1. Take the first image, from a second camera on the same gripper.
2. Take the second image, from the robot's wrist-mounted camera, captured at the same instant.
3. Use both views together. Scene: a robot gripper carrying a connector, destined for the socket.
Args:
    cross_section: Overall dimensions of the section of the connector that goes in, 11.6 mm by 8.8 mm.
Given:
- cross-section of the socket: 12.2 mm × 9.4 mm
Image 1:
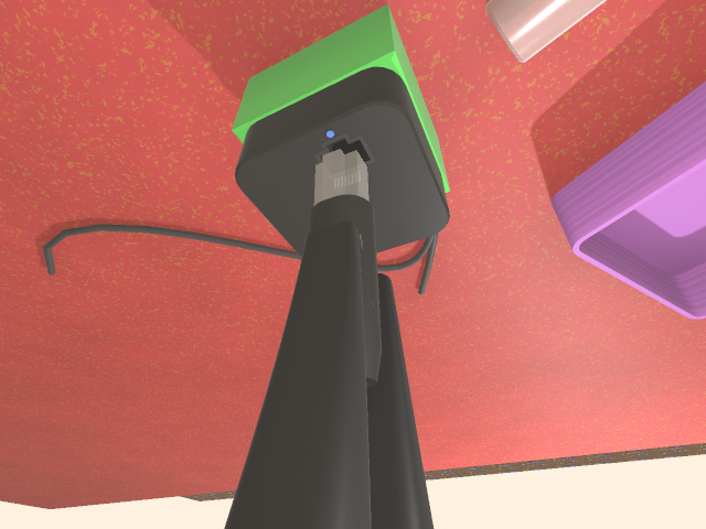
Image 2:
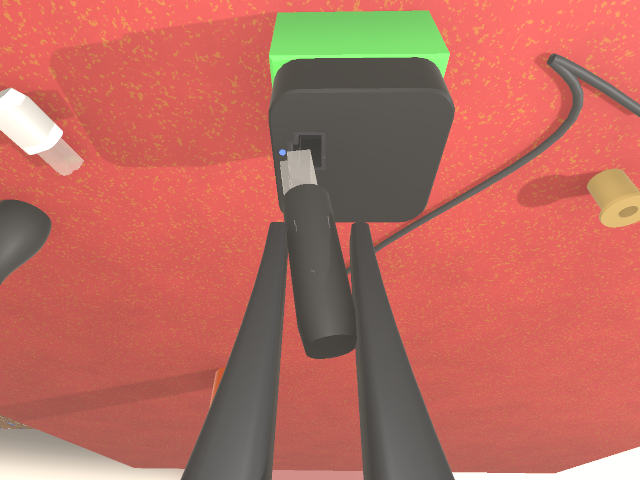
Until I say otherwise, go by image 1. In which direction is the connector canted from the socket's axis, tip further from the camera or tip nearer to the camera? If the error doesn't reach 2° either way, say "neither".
Nearer
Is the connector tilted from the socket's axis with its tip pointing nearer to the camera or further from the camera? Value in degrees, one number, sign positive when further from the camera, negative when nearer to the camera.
-9.4
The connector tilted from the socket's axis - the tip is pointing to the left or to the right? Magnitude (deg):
Left, 1.5°
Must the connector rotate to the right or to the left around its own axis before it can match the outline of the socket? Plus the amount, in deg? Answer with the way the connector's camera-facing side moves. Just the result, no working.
Left, 0.9°
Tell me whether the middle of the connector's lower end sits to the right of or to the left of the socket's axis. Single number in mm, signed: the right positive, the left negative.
-0.9
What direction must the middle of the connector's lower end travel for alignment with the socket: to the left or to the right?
Right
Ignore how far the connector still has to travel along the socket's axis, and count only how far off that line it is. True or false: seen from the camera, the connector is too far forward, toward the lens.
True
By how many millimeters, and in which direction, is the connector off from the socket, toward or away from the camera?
3.1 mm toward the camera
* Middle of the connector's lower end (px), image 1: (341, 165)
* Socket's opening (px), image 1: (345, 158)
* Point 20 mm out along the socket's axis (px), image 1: (343, 207)
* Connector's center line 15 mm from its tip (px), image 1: (341, 212)
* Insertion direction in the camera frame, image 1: [0.02, -0.77, 0.64]
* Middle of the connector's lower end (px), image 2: (299, 165)
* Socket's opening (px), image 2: (310, 151)
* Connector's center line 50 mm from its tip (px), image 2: (326, 322)
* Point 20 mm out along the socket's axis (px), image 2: (308, 197)
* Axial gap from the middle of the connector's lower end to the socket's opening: 7.4 mm
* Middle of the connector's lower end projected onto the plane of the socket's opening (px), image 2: (299, 149)
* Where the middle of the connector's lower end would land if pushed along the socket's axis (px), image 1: (342, 148)
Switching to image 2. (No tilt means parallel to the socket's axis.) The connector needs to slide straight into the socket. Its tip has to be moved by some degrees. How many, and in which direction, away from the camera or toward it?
2.5 degrees, away from the camera.
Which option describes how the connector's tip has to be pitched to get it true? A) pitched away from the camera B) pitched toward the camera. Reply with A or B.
A
